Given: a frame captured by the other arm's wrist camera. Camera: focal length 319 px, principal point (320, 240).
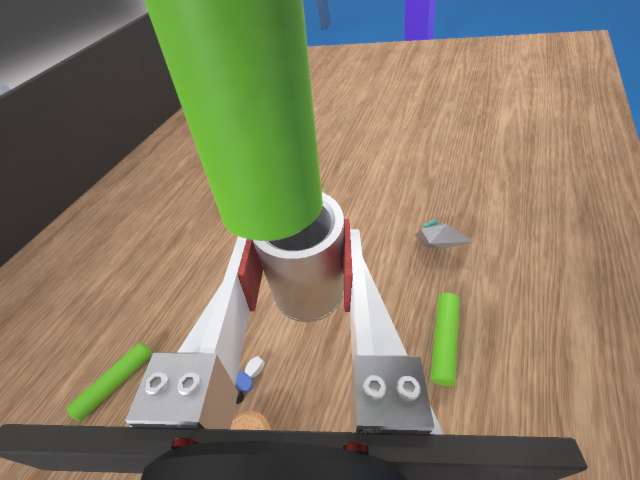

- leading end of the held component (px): (274, 214)
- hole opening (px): (296, 220)
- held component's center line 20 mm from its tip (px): (255, 129)
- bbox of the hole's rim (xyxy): [261, 196, 330, 247]
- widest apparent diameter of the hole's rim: 70 px
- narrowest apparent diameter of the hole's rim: 51 px
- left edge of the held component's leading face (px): (233, 222)
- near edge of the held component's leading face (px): (278, 239)
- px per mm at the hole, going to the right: 2.8
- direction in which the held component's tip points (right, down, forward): [0.09, 0.76, 0.64]
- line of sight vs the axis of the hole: 43°
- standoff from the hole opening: 3.10 cm
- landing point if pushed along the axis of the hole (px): (291, 284)
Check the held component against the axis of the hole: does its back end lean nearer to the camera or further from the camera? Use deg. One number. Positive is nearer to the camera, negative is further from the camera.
-11
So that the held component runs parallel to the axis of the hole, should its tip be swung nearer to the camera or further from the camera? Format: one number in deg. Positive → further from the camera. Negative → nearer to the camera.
11
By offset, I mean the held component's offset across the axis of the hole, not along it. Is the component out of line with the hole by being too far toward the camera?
Yes
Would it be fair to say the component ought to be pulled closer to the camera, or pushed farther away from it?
pushed
